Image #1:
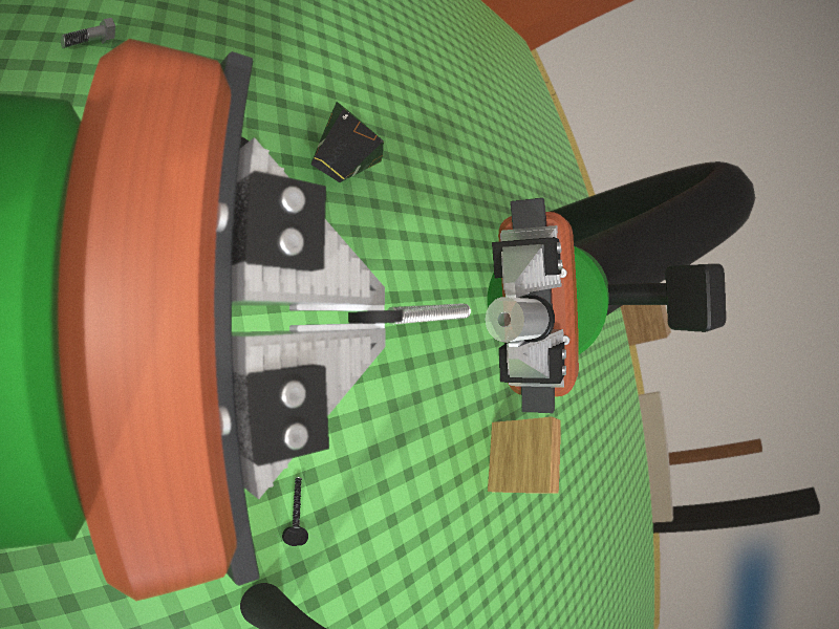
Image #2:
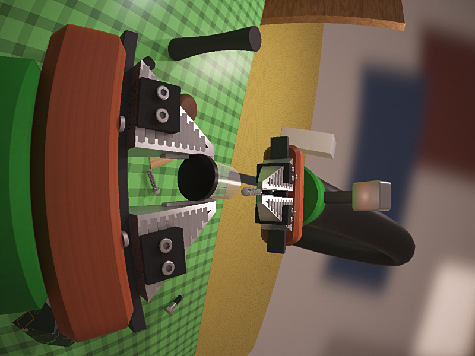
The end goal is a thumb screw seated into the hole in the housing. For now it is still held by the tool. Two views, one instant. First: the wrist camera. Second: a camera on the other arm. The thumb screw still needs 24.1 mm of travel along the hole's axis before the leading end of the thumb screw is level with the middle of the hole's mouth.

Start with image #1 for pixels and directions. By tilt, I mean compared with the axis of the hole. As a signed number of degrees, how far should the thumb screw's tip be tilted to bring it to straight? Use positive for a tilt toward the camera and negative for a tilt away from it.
-5°

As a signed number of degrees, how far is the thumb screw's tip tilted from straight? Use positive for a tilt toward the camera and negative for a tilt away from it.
+5°
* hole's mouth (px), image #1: (504, 319)
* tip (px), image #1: (465, 310)
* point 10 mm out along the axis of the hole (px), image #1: (490, 320)
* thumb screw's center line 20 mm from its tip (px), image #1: (420, 313)
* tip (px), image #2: (244, 191)
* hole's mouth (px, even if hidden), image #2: (225, 182)
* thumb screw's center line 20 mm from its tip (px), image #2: (254, 191)
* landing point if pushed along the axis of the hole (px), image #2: (224, 189)
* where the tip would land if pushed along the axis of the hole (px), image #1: (502, 310)

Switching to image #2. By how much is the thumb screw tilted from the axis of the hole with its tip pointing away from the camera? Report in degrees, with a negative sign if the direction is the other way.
-6

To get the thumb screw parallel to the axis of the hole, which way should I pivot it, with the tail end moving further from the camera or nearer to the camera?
nearer
